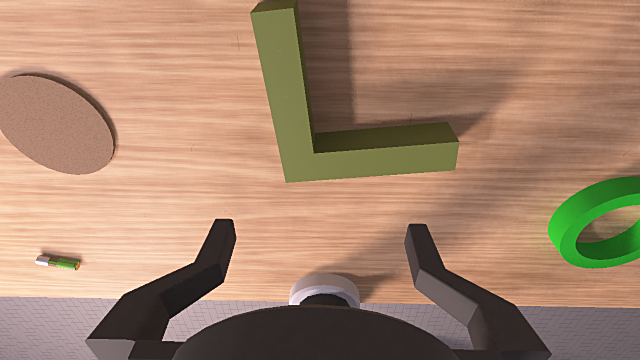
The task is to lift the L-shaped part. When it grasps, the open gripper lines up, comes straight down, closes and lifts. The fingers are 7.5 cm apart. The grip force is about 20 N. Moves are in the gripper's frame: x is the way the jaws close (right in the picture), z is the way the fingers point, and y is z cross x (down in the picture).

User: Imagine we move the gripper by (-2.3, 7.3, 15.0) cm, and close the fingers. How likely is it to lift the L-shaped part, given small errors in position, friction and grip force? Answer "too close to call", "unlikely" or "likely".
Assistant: unlikely
